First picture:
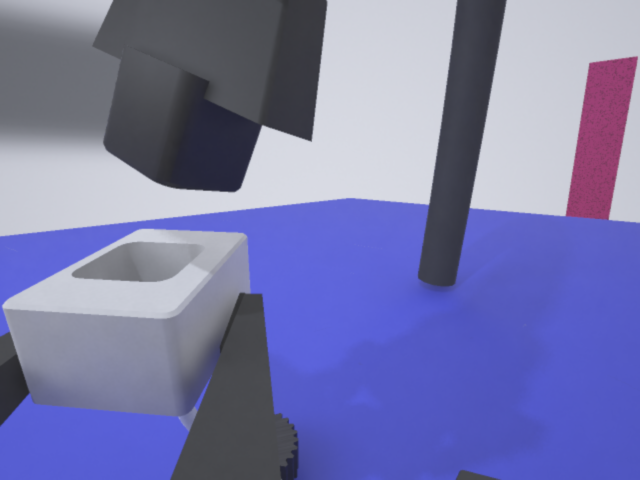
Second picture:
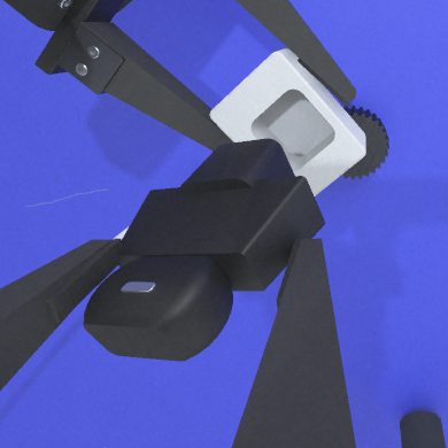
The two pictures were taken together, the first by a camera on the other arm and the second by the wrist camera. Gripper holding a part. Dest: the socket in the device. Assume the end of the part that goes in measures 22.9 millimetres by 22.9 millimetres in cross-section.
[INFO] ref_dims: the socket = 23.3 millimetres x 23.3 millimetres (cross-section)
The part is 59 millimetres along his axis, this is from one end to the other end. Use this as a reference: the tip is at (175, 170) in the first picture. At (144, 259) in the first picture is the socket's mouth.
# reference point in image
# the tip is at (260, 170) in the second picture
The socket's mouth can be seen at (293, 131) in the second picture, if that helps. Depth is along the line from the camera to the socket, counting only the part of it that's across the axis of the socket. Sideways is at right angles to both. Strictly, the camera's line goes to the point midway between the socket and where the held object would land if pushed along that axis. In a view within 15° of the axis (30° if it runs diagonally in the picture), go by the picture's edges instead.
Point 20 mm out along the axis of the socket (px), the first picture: (130, 175)
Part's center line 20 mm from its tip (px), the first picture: (201, 79)
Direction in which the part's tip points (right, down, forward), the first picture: [-0.38, 0.88, 0.28]
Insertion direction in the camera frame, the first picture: [-0.01, 0.94, 0.33]
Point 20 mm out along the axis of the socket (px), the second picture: (283, 147)
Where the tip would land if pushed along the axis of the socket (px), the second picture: (274, 150)
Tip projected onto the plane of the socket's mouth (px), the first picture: (186, 259)
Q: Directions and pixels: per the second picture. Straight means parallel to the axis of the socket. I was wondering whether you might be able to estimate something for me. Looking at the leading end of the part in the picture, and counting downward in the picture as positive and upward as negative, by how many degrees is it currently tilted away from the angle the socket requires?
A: -16°
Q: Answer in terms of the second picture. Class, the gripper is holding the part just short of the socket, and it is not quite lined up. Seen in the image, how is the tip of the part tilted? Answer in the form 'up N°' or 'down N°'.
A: up 16°
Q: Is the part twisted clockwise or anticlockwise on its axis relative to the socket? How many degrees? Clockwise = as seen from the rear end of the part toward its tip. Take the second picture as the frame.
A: 26° clockwise
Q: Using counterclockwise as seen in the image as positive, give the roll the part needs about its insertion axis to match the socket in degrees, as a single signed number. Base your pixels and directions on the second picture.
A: 26
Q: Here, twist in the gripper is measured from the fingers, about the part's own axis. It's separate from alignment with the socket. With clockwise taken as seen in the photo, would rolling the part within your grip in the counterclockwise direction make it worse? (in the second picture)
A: Yes
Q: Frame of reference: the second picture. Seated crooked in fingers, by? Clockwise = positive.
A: -16°
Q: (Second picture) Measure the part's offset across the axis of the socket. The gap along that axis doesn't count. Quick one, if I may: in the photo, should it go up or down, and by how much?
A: Up, 7.0 mm
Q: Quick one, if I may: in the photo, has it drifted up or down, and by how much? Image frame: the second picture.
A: Down, 7.0 mm
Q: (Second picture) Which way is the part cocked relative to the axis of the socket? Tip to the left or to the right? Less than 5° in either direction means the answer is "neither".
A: Right
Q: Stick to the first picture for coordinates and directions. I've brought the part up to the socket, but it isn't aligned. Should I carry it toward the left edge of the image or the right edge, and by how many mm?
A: The left edge, 9.0 mm
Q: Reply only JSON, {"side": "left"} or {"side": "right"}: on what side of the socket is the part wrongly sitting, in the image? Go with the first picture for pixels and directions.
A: {"side": "right"}
